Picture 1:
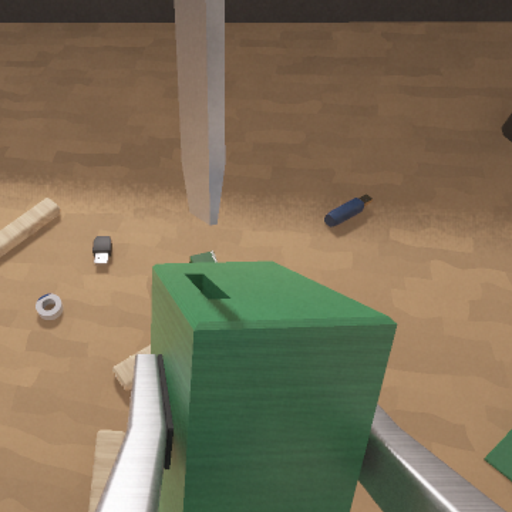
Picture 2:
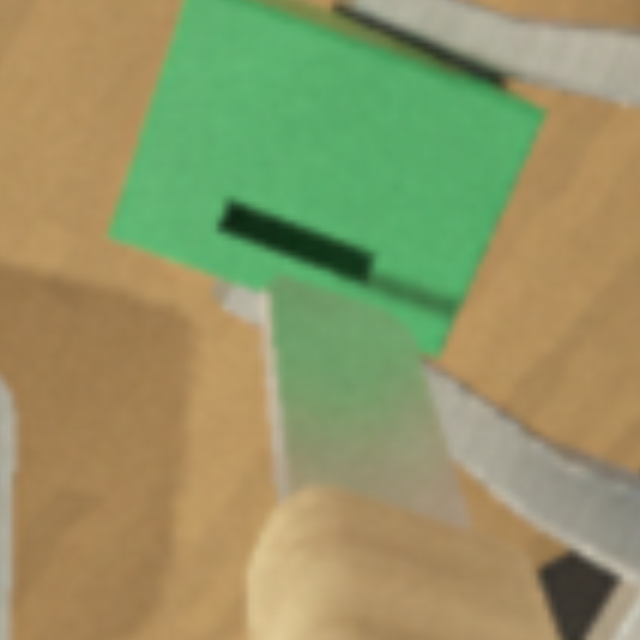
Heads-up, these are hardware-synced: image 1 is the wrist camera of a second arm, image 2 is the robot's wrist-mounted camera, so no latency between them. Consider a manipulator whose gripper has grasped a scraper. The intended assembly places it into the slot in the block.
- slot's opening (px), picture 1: x=205, y=284
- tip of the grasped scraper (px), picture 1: x=202, y=217
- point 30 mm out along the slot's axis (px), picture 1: x=218, y=91
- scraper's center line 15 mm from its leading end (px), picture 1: x=199, y=109
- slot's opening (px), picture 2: x=297, y=242
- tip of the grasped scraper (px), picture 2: x=332, y=296
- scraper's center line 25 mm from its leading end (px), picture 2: x=347, y=374
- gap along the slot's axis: 12 mm
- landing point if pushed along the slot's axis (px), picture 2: x=327, y=277
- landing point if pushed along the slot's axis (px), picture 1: x=197, y=292
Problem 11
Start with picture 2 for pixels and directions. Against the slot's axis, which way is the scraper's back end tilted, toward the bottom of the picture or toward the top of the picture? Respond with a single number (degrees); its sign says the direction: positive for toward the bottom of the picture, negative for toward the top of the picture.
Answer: 7
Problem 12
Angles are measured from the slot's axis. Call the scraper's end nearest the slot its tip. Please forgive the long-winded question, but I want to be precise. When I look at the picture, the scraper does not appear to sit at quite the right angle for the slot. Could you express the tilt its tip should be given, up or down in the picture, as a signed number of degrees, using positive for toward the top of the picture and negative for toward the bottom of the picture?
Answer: -7°
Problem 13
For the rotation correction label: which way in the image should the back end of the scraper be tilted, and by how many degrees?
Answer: Left, 2°
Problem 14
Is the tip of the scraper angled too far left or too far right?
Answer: Too far left
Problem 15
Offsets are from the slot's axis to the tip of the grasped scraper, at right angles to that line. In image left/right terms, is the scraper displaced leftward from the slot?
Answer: No
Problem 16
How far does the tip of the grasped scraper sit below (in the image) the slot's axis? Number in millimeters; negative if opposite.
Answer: 4
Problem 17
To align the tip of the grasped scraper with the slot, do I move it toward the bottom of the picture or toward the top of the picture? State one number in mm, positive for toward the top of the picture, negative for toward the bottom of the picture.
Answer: 4
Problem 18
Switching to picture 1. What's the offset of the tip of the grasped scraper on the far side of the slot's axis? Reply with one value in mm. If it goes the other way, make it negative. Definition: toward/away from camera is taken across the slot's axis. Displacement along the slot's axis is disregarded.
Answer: -5
